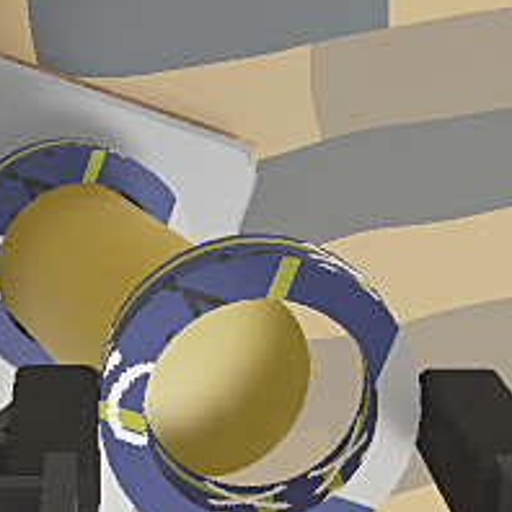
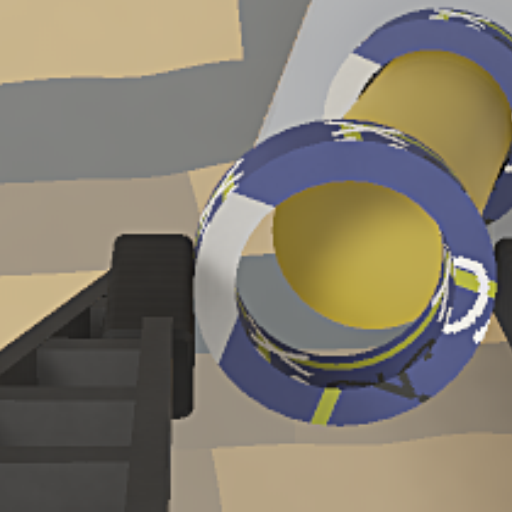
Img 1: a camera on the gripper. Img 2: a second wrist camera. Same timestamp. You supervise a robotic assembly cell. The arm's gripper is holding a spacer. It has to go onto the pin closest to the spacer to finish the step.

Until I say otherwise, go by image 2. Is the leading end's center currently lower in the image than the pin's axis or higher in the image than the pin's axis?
Lower
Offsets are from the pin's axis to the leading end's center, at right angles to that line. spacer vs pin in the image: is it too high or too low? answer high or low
low
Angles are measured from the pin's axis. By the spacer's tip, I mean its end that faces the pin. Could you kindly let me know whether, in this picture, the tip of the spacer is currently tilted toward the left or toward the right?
The tip is tilted toward the left.
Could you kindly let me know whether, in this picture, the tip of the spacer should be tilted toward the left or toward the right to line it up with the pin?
The tip should be tilted toward the right.
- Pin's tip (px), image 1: [216, 381]
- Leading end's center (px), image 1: [252, 382]
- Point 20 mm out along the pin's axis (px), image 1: [307, 457]
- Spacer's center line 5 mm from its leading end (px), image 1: [257, 401]
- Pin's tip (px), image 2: [366, 238]
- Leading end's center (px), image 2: [337, 258]
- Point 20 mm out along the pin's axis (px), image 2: [320, 313]
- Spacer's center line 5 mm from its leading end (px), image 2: [342, 277]
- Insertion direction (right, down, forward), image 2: [0.23, -0.32, 0.92]
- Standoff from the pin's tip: 3.9 mm
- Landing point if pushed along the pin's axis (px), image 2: [346, 245]
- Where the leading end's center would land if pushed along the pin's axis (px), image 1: [236, 369]
